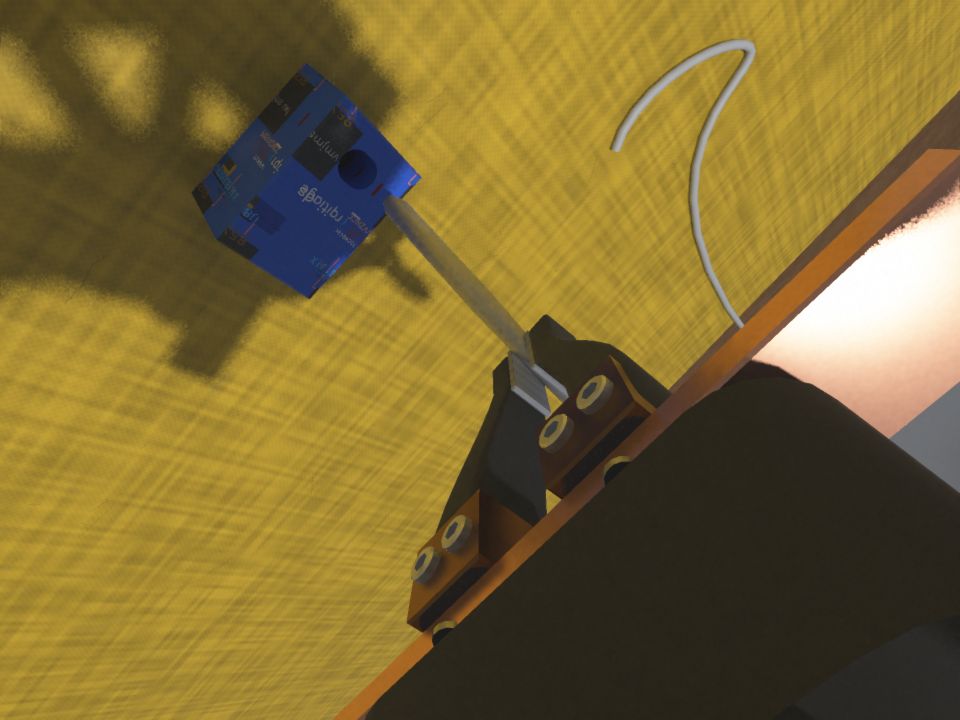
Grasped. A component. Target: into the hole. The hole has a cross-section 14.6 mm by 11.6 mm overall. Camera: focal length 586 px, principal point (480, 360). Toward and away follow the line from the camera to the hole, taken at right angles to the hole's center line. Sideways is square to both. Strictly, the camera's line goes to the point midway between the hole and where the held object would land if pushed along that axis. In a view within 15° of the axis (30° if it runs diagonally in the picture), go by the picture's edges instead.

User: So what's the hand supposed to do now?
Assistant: Swing the component's rear end 3° toward the top of the picture and 13° toward the viewer, pivoting on its leading end. Turn it 11° clockwise, as seen from its rear end. Shift the component 9.3 mm toward the viewer. Then slide it straight in.
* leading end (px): (390, 201)
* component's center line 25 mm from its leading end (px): (433, 247)
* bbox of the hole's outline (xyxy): [338, 149, 377, 189]
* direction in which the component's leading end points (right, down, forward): [-0.59, -0.69, 0.42]
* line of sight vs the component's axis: 48°
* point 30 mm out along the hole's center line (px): (397, 208)
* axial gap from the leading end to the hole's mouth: 11.7 mm
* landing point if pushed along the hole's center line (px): (376, 187)
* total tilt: 14°
